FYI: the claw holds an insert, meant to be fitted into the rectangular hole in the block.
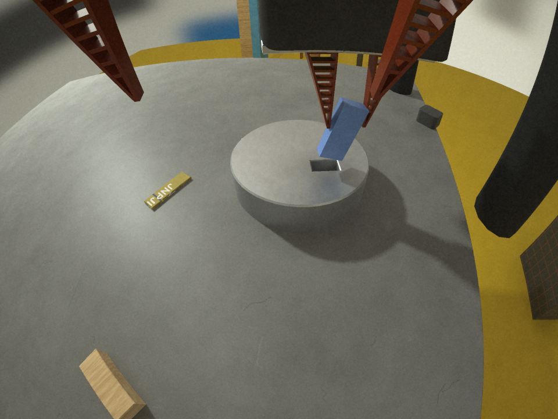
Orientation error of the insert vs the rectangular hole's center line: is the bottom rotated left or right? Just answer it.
Left
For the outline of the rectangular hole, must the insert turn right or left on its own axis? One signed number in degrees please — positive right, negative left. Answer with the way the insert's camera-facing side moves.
-4
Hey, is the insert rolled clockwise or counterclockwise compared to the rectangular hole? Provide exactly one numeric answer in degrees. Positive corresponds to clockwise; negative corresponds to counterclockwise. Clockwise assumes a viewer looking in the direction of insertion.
-4
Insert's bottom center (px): (329, 154)
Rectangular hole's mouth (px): (325, 165)
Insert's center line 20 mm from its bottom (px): (339, 135)
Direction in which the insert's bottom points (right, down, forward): [-0.27, 0.63, 0.73]
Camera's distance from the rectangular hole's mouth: 22.0 cm
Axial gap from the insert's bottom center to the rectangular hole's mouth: 11.7 mm
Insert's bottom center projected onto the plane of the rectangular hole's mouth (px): (328, 165)
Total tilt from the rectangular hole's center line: 17 degrees
